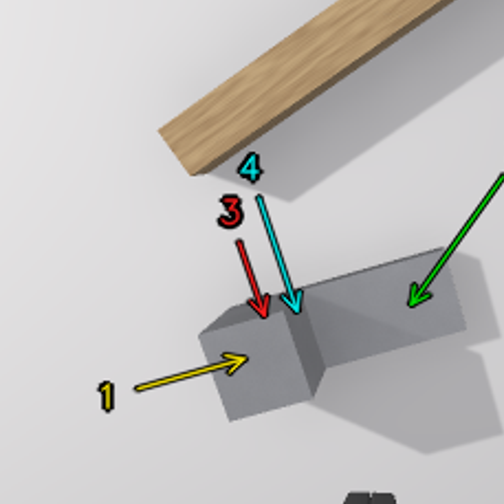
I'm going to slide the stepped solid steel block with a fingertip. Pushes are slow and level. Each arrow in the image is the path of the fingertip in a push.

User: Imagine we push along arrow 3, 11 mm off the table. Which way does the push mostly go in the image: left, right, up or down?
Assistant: down

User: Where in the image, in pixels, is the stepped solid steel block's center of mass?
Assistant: (302, 337)

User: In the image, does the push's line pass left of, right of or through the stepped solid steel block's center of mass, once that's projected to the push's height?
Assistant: Left of it

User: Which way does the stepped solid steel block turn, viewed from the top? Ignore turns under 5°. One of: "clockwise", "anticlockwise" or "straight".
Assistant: anticlockwise
